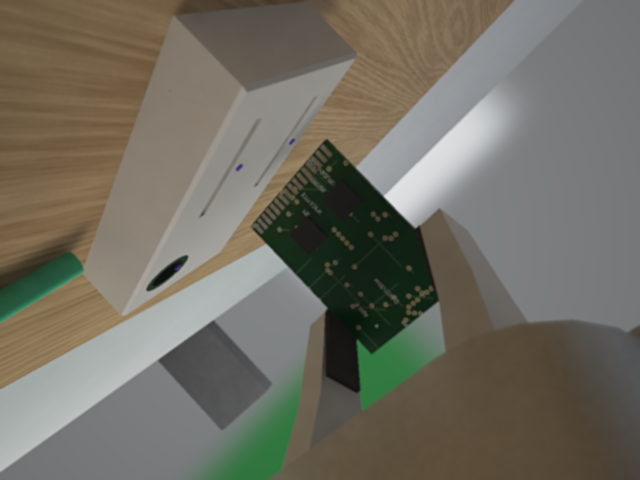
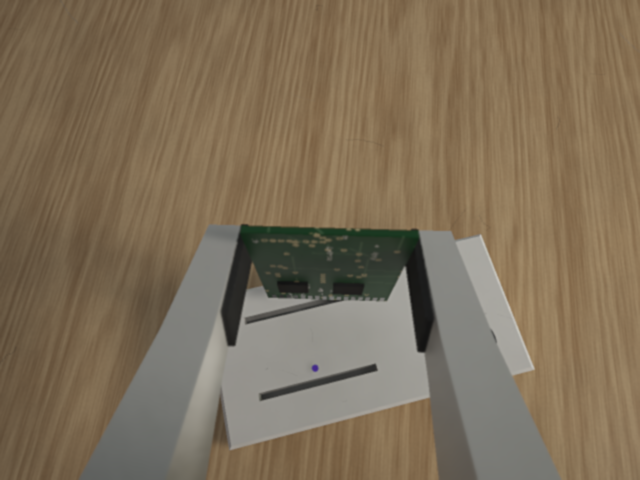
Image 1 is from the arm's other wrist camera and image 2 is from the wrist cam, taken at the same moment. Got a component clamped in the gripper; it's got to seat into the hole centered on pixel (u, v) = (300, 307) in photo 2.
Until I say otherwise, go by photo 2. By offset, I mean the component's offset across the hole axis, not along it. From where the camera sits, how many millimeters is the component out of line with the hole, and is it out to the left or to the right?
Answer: 7.8 mm, to the right

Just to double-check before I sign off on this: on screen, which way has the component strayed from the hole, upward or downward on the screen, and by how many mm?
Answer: Upward, 1.3 mm

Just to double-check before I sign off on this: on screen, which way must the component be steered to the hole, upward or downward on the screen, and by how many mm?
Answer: Downward, 1.3 mm

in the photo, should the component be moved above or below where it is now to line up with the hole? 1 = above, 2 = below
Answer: 2

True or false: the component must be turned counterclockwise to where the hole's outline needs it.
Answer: True

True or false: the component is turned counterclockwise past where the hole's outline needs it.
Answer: False

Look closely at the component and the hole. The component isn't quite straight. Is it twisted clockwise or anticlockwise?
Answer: clockwise
